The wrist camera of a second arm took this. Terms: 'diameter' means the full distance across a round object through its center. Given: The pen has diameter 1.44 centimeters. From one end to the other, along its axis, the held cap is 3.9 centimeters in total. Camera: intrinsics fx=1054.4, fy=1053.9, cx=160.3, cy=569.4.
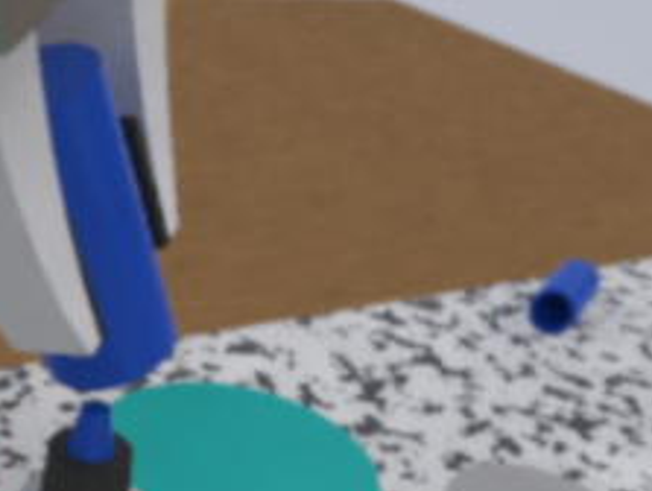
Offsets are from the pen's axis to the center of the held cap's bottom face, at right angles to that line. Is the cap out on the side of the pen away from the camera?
Yes

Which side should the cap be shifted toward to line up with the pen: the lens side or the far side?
the lens side

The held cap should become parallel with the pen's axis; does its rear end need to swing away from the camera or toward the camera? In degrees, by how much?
Away, 9 deg

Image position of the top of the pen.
(95, 406)

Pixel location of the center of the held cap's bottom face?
(111, 349)

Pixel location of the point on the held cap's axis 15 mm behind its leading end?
(81, 259)

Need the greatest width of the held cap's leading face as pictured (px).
134 px

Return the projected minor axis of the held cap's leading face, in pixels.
76 px

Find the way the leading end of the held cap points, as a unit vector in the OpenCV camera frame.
[0.23, 0.66, 0.72]

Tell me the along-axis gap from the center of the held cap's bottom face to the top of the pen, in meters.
0.0080 m

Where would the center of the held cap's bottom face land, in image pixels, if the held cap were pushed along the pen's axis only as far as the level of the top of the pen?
(105, 397)

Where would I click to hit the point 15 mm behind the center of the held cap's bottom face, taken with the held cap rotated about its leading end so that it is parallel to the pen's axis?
(124, 250)
